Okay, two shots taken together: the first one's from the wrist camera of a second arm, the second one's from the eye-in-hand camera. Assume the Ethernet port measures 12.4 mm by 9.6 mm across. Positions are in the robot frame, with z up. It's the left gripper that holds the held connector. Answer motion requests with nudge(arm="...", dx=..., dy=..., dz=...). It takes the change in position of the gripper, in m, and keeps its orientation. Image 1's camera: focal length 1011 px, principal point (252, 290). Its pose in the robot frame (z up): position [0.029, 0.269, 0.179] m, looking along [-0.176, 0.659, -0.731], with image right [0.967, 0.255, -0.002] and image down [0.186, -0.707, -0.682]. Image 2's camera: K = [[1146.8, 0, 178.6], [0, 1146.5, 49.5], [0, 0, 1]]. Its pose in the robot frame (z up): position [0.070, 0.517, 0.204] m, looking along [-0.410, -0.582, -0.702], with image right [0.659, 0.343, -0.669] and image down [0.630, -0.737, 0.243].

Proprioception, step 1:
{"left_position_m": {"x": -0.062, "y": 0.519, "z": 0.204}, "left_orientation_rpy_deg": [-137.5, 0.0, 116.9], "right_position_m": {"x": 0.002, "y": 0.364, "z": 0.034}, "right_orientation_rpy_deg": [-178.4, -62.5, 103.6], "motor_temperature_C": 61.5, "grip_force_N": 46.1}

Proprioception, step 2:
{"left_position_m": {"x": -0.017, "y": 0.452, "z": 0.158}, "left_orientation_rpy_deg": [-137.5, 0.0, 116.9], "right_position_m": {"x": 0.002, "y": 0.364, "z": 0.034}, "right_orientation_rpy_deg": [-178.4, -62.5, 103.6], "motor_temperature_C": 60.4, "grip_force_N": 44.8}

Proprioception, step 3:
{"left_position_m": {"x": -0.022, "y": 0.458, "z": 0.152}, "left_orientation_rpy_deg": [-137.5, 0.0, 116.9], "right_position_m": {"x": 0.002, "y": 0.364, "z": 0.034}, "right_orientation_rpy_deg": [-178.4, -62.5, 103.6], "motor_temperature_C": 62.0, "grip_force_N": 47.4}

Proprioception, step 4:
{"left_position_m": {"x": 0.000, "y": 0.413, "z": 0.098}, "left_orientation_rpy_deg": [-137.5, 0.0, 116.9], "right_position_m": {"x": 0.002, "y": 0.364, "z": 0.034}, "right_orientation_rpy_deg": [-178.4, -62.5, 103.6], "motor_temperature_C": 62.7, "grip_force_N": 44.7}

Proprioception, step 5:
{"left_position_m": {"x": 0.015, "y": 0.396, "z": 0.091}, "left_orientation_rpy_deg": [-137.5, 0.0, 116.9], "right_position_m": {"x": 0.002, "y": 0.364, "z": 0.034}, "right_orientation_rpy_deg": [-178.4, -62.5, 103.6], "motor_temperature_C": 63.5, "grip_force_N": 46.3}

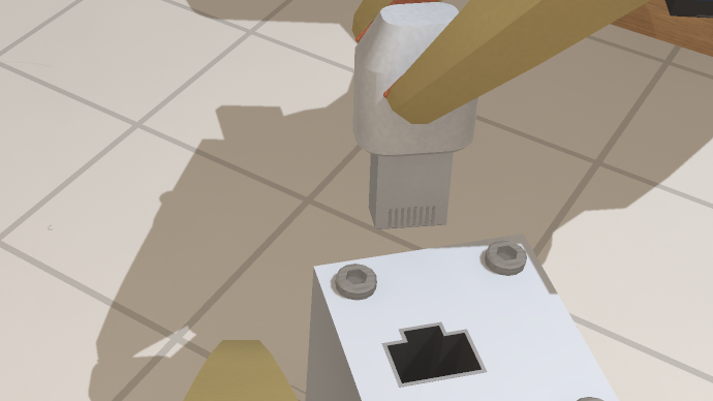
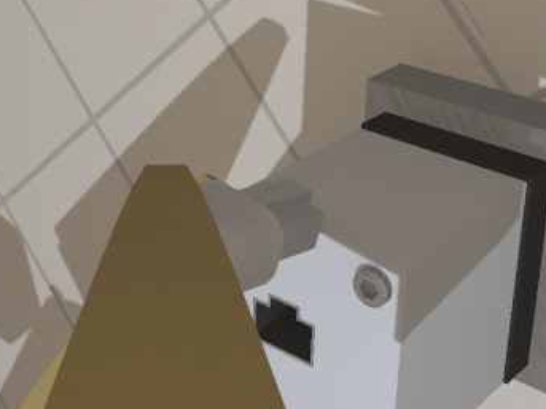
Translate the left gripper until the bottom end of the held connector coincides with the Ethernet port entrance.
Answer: nudge(arm="left", dx=0.008, dy=-0.025, dz=-0.004)
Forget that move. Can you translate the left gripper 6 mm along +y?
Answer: nudge(arm="left", dx=0.000, dy=0.006, dz=0.000)
